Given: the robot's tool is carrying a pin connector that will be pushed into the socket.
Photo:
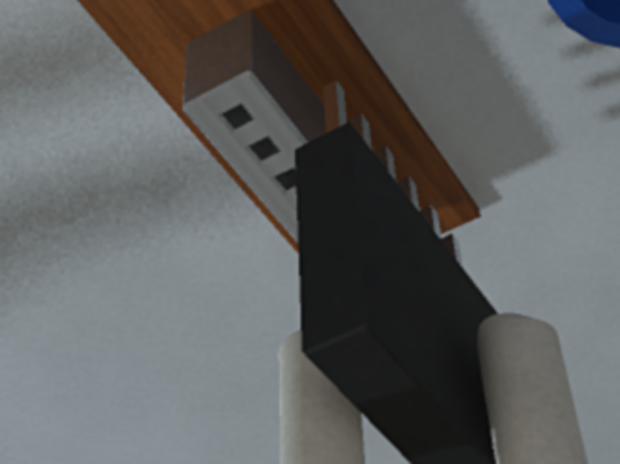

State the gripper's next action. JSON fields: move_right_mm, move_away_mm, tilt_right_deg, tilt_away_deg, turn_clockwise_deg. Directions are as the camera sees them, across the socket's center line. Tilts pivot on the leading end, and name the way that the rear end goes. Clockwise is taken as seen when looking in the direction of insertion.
{"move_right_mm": -10.3, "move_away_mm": 3.0, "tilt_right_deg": 0, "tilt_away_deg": 0, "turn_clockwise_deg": 1}
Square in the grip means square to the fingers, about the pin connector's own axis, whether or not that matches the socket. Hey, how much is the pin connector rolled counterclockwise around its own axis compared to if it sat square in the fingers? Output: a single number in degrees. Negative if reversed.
+30.3
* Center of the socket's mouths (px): (302, 196)
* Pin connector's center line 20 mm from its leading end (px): (411, 301)
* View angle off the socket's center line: 41.3 degrees
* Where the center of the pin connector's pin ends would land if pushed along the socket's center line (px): (394, 167)
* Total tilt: 0.0 degrees
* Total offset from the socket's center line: 10.7 mm
